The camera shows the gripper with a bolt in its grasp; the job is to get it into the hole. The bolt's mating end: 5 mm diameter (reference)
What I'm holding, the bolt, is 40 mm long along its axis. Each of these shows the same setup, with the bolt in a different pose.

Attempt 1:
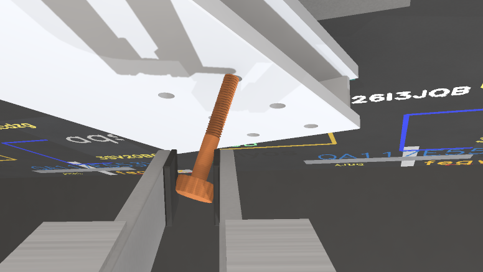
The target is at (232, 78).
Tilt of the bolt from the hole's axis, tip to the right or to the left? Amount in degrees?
15° right
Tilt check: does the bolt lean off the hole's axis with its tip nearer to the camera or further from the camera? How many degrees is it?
1° further
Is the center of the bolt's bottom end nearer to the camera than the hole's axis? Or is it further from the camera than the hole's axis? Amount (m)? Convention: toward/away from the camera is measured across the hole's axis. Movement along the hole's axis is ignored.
0.006 m nearer
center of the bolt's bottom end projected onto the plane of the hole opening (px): (232, 71)
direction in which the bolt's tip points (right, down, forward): [0.30, -0.93, 0.23]

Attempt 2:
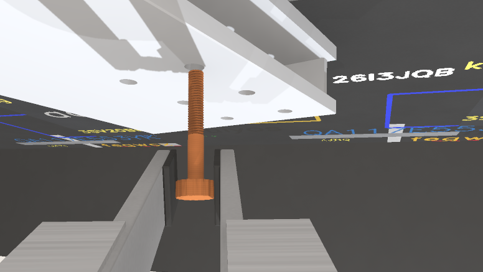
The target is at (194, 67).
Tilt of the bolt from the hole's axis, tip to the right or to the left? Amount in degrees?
3° left
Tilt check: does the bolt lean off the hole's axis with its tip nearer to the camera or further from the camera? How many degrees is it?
5° further
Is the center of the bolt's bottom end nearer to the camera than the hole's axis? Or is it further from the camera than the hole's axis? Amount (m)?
0.002 m further
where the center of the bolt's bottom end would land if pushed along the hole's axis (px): (196, 69)
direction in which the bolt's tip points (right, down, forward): [-0.01, -0.97, 0.23]

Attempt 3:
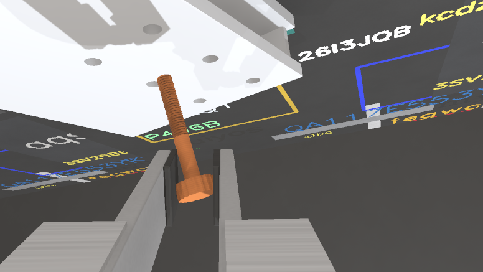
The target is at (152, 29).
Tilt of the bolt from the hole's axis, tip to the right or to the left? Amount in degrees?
11° left
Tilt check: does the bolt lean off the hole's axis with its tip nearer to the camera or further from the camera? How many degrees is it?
3° further
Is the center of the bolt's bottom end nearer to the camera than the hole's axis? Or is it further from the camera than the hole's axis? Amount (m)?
0.002 m further
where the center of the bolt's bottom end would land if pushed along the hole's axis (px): (160, 33)
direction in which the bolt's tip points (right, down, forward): [-0.29, -0.92, 0.25]

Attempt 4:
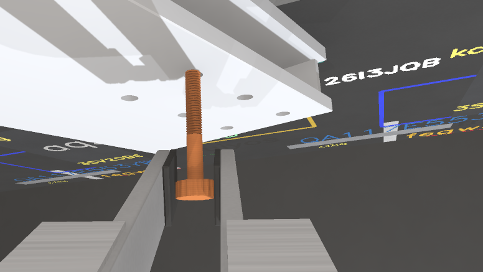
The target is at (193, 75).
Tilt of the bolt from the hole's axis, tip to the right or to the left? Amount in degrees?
1° right
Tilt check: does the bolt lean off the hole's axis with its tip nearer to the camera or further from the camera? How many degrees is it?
1° further
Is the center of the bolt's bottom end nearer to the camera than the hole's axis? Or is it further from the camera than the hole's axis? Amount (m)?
0.003 m nearer
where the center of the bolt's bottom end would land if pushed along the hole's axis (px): (192, 71)
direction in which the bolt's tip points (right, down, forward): [-0.04, -0.97, 0.22]

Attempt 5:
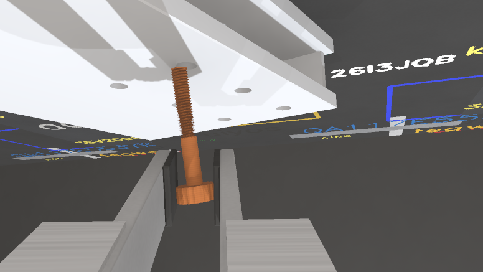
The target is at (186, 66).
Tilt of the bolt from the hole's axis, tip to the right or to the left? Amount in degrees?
8° left
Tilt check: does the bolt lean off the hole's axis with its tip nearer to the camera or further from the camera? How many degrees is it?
10° nearer
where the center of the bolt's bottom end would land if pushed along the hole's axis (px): (178, 66)
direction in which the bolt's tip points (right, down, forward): [-0.14, -0.99, -0.03]

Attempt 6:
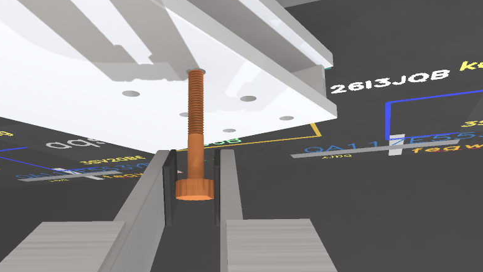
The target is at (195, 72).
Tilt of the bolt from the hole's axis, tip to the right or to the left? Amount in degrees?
0°
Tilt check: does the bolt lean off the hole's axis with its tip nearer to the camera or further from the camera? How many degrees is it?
0°
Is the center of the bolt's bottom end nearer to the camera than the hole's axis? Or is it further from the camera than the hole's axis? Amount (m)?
0.000 m
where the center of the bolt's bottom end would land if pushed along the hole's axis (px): (195, 72)
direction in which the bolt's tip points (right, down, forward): [-0.01, -0.97, 0.23]

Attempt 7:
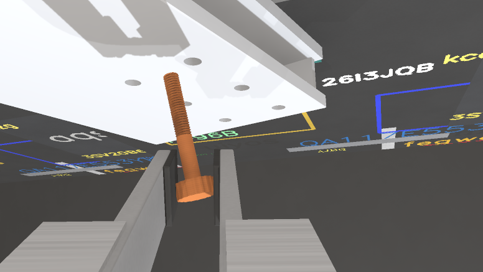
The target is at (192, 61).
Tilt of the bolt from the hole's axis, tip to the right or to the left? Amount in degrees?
12° left
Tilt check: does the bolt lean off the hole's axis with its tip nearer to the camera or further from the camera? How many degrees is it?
2° further
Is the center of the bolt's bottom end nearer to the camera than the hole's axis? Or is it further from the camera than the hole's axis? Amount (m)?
0.009 m nearer
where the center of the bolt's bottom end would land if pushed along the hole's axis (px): (171, 48)
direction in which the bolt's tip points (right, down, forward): [-0.23, -0.94, 0.24]

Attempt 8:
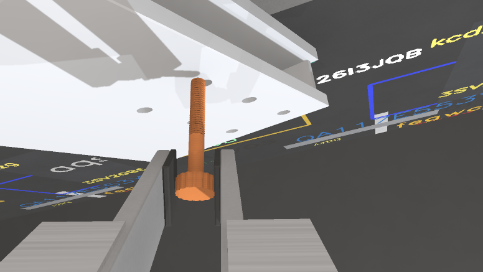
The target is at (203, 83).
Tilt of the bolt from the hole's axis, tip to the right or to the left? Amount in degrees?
9° right
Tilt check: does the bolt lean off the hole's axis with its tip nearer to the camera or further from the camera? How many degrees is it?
13° further
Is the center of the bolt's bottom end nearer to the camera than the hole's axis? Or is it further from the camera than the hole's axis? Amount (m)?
0.009 m nearer
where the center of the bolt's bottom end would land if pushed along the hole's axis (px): (196, 73)
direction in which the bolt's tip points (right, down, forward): [0.00, -0.90, 0.43]
